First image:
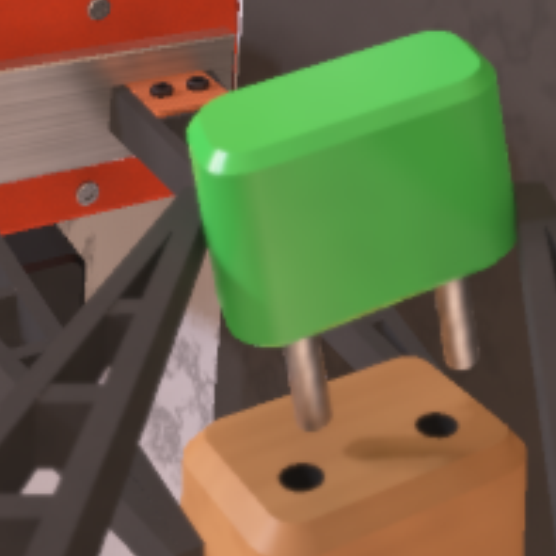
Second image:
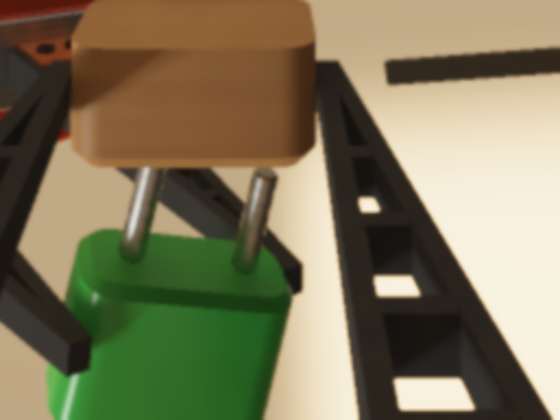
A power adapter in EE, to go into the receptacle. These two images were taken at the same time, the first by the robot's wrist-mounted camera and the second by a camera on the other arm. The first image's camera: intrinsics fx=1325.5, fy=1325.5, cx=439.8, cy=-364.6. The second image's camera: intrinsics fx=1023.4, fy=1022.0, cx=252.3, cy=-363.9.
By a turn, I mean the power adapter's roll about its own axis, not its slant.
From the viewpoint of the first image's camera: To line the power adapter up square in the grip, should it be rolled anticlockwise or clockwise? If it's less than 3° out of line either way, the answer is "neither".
clockwise
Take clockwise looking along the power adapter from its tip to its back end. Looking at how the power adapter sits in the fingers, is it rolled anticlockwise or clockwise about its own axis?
clockwise
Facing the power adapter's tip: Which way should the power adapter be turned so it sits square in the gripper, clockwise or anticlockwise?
anticlockwise
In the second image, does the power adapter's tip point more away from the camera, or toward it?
toward
